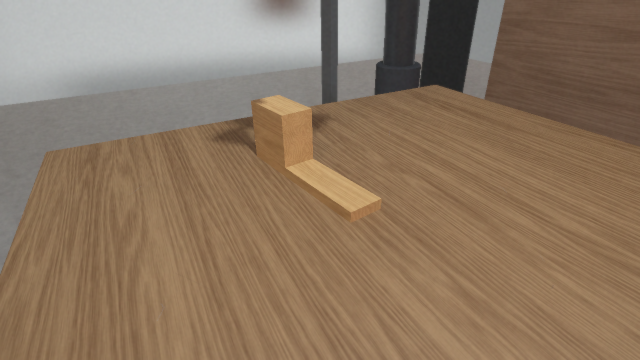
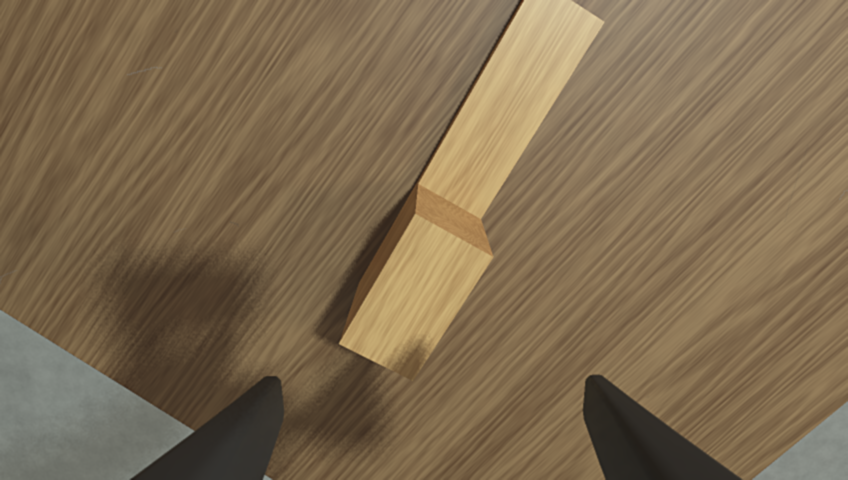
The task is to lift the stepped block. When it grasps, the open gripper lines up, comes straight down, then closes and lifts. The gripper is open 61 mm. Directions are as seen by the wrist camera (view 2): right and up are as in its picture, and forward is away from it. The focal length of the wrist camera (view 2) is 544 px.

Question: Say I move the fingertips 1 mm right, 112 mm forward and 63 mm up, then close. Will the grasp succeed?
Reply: No.
